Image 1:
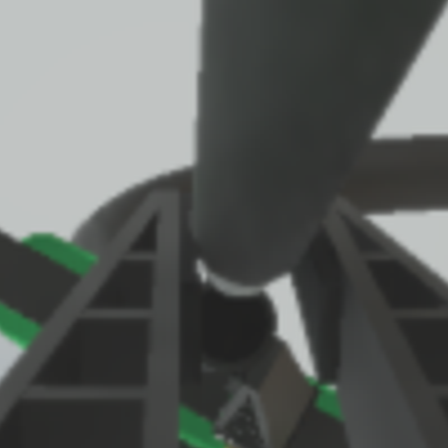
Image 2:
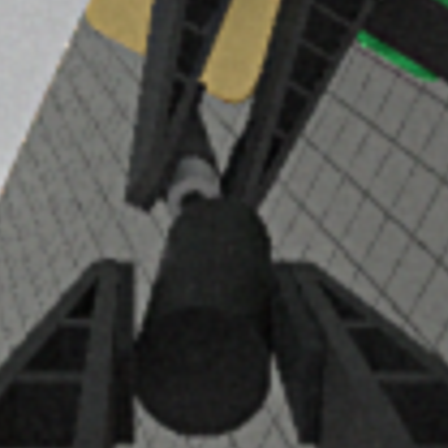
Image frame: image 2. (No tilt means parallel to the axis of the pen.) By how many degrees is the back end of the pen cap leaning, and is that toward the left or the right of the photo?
6°, toward the left.
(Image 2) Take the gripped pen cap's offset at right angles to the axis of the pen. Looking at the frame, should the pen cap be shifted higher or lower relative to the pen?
Lower
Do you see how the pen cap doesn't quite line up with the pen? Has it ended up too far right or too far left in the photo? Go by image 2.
It's ended up too far right.
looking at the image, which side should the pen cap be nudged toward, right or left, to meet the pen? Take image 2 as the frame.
left
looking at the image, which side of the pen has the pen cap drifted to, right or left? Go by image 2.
right
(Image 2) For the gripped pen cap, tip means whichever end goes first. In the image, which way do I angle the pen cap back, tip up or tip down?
Tip down
